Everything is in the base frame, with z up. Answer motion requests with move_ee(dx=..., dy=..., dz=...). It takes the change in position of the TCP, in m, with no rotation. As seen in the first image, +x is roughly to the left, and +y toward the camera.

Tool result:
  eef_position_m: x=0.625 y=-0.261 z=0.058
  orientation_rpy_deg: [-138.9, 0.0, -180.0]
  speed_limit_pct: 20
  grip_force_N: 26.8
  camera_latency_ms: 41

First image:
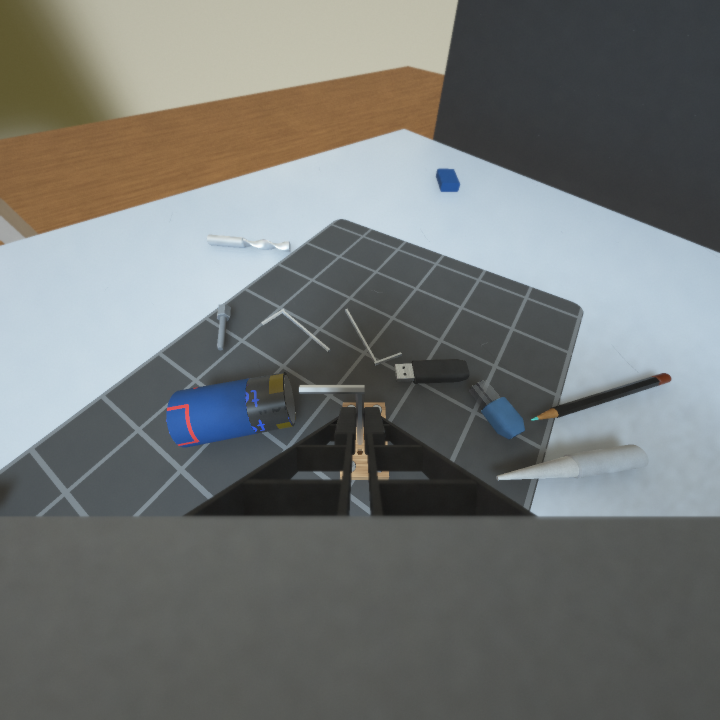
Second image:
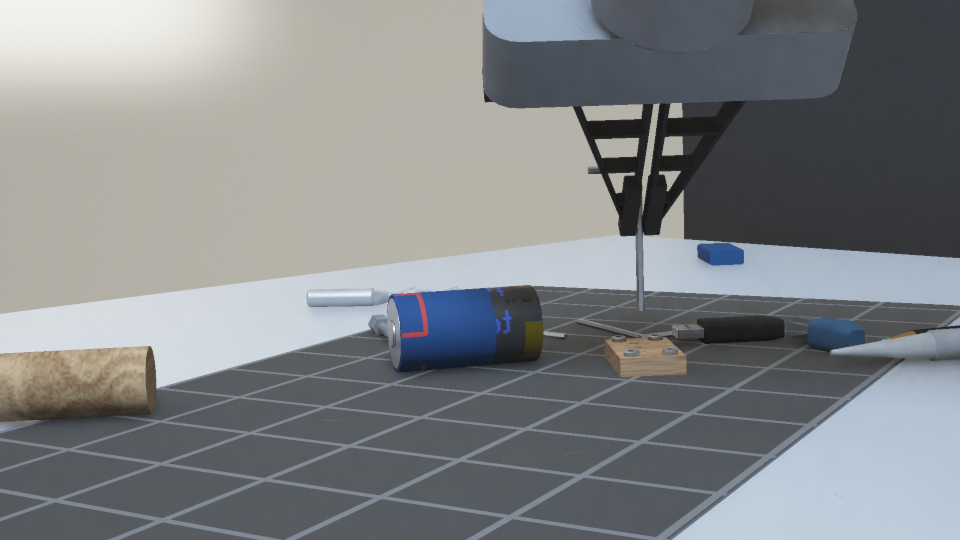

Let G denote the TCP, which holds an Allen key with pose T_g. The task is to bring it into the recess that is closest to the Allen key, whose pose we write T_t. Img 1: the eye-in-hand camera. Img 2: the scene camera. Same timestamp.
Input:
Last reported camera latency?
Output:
41 ms
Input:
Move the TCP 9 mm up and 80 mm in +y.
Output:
move_ee(dx=0.000, dy=0.080, dz=0.009)
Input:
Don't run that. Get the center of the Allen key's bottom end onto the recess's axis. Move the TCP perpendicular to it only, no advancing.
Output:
move_ee(dx=0.000, dy=0.000, dz=0.000)
